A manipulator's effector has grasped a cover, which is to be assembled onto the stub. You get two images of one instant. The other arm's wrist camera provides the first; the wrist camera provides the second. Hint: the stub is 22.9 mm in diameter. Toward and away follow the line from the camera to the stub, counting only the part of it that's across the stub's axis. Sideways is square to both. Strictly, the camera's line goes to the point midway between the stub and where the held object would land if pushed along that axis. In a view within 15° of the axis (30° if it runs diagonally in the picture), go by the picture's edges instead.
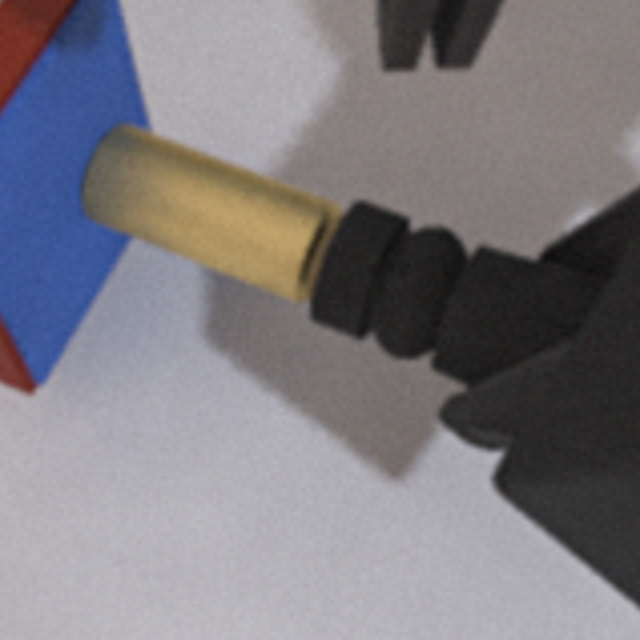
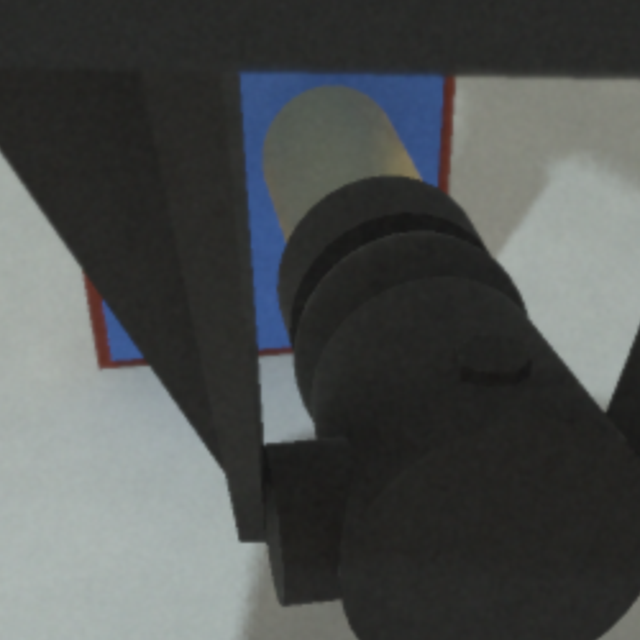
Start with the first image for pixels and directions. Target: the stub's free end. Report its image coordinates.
(325, 256)
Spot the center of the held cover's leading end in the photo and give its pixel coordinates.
(337, 260)
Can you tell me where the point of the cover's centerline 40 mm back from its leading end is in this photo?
(518, 331)
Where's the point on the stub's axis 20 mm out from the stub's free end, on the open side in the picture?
(412, 289)
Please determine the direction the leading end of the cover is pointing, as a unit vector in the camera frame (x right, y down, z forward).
[-0.92, -0.36, 0.17]
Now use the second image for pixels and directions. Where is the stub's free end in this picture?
(397, 313)
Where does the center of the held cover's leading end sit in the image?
(381, 282)
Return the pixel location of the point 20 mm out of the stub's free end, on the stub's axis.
(432, 391)
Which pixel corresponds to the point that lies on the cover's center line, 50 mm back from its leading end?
(481, 513)
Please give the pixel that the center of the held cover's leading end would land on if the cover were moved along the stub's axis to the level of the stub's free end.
(374, 266)
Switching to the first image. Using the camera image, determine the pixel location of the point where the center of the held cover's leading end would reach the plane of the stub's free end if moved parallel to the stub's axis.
(317, 253)
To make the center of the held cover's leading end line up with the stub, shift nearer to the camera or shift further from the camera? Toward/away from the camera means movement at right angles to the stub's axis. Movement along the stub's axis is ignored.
further
